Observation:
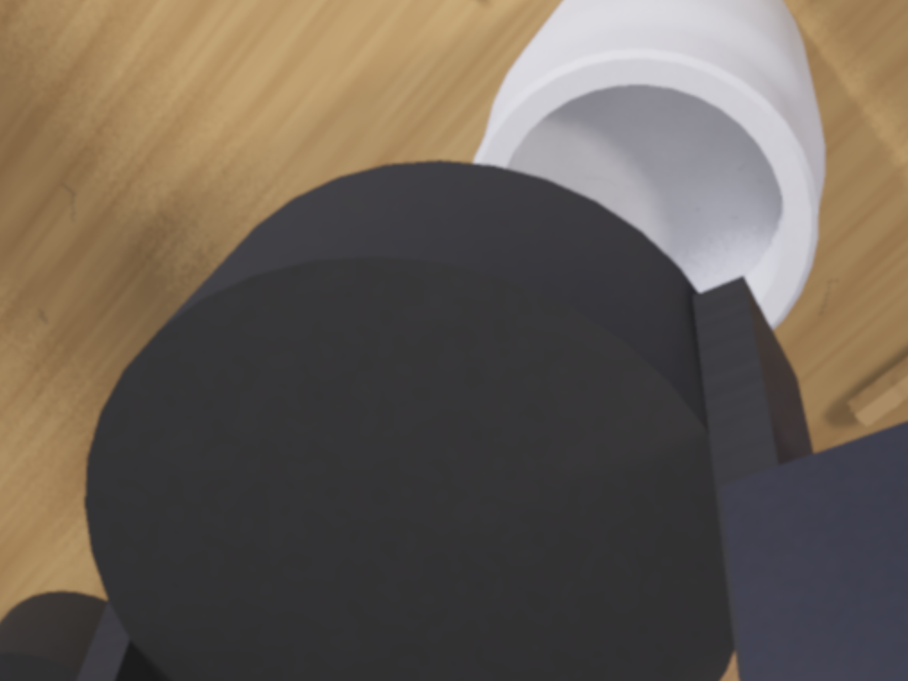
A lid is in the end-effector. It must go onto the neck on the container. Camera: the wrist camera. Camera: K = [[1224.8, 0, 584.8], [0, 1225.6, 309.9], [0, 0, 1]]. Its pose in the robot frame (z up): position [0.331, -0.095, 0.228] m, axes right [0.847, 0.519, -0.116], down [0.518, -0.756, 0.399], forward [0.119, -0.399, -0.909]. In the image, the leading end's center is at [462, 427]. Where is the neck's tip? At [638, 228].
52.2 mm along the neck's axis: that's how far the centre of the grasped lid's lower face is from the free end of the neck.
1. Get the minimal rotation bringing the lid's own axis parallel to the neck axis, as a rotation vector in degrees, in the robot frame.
[-1, -2, 0]
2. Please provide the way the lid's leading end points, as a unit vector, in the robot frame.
[-0.03, 0.02, -1.00]
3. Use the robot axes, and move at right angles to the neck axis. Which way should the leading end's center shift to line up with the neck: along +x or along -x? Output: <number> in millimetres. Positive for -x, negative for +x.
-10
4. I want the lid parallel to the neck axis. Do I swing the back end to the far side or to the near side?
near side
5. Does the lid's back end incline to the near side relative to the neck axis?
no
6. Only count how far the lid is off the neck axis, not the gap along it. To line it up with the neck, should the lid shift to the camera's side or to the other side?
the camera's side
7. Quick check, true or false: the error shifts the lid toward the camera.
False
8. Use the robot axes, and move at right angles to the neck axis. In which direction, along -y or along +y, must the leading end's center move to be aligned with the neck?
+y
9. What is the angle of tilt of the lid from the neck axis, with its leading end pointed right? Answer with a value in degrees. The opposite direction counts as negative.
-1
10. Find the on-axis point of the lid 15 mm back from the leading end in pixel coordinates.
[426, 525]
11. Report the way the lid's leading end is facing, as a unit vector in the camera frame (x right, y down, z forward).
[0.10, -0.43, 0.90]
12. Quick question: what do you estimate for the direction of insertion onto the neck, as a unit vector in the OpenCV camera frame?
[0.12, -0.40, 0.91]
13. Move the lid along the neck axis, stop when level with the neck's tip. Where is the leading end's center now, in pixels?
[546, 231]
